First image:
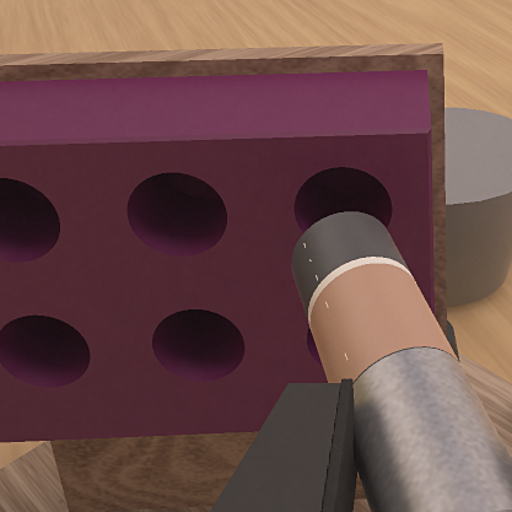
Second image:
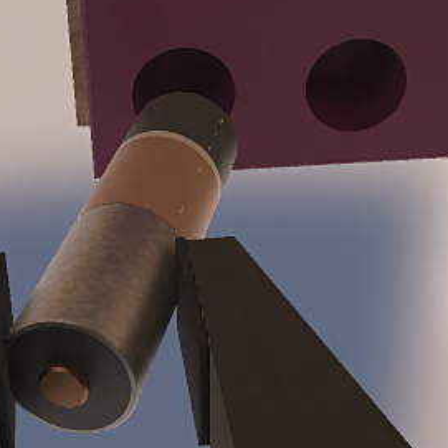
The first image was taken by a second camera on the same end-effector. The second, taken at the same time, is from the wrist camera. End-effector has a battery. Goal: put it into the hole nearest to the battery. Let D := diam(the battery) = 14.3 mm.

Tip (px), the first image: [341, 254]
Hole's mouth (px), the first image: [343, 209]
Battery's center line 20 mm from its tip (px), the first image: [382, 349]
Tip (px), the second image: [186, 138]
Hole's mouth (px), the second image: [183, 95]
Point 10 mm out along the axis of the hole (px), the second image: [189, 128]
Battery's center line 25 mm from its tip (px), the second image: [136, 239]
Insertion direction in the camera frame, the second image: [-0.10, -0.53, 0.84]
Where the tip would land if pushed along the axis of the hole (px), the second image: [179, 98]
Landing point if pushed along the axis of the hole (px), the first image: [347, 207]
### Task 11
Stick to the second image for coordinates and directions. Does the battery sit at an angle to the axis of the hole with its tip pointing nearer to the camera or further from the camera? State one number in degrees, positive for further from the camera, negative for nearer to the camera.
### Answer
3
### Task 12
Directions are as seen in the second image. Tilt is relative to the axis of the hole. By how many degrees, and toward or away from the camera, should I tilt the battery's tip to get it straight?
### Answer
3 degrees, toward the camera.
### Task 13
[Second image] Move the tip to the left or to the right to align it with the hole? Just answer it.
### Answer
Right
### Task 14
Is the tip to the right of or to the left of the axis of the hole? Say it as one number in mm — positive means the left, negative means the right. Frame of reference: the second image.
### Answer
1
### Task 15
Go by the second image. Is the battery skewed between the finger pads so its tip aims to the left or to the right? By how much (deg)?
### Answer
20 deg right
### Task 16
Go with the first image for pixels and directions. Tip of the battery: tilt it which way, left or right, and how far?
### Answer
18° to the right
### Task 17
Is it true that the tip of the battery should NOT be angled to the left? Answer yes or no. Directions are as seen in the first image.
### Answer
yes
